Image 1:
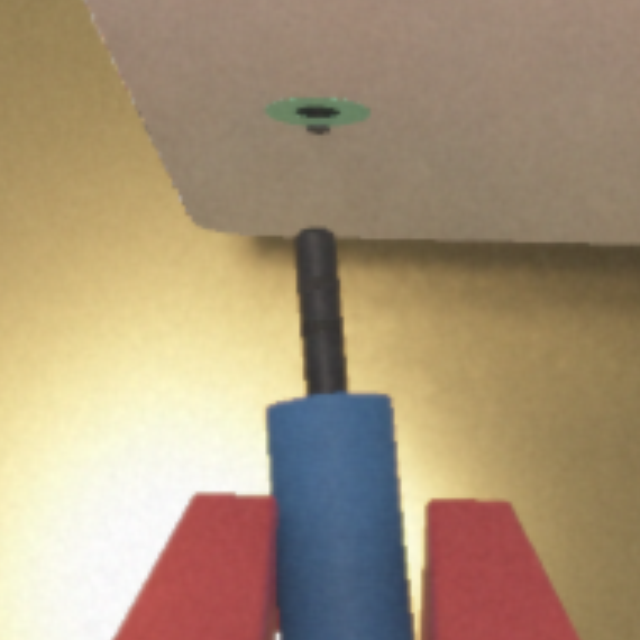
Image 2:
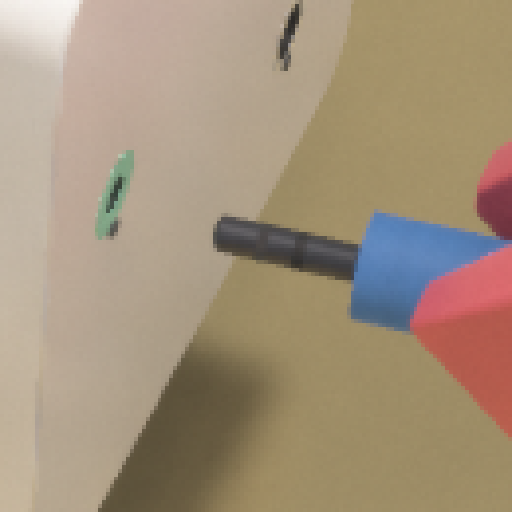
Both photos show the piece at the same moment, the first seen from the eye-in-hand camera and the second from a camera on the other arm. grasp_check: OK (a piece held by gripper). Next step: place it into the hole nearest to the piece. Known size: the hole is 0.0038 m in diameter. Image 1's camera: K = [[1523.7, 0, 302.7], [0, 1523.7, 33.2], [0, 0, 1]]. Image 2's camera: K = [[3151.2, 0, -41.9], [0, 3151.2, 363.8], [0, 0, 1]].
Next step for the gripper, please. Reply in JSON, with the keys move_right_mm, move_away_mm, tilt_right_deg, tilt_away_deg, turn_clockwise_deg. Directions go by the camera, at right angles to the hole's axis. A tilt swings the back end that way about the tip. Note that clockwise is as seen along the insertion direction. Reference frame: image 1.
{"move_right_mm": 0.0, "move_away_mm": -0.1, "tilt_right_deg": -6, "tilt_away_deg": 3, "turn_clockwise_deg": 0}

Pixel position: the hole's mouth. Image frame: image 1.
(317, 111)

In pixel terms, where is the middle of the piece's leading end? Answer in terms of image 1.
(313, 231)

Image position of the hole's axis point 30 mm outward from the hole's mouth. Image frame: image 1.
(308, 481)

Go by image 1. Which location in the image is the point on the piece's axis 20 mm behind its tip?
(334, 482)

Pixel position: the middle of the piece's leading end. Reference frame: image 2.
(215, 231)

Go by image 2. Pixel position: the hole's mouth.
(114, 194)

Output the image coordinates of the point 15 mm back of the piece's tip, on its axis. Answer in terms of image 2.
(374, 267)

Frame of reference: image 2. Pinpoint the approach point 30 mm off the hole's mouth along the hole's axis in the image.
(418, 303)

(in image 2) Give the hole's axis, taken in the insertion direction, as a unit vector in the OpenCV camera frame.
[-0.91, -0.34, 0.25]

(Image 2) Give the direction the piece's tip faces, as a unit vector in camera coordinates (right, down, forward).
[-0.95, -0.23, 0.23]

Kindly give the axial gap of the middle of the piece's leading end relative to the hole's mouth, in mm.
10 mm

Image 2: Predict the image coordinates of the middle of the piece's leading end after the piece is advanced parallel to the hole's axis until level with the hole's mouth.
(114, 195)

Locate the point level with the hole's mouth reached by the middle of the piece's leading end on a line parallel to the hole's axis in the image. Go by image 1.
(316, 112)

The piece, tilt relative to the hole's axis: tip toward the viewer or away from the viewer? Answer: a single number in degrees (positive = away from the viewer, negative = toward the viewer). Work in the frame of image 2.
-1
